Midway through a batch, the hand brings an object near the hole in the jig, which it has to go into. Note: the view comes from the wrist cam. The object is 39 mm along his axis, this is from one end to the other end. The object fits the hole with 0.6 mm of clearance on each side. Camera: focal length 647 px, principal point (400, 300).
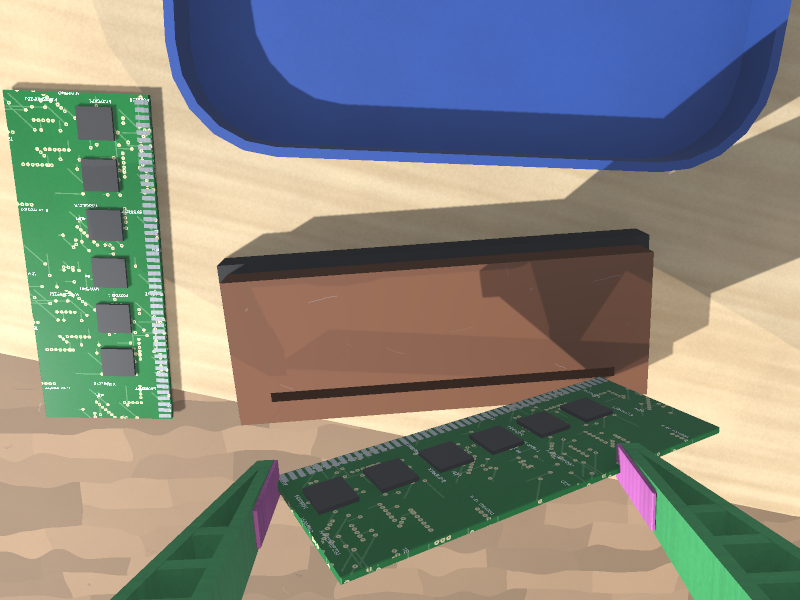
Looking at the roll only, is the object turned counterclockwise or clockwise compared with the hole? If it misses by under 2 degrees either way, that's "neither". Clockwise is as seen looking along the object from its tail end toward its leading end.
neither
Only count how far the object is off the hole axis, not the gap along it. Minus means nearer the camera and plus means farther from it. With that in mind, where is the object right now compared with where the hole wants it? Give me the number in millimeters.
+1 mm
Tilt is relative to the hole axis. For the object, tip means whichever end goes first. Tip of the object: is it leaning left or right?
Left.
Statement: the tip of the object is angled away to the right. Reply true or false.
false
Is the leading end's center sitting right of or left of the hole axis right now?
right
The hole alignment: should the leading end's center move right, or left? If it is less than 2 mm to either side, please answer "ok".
ok
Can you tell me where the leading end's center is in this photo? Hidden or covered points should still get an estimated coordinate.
(457, 422)
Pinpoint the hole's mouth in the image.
(443, 384)
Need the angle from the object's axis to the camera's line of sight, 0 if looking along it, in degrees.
41
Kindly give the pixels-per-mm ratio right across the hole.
3.5
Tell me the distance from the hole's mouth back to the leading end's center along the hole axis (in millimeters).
21
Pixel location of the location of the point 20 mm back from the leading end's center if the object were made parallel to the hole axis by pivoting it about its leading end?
(467, 464)
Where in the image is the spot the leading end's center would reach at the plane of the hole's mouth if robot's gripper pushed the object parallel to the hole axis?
(447, 387)
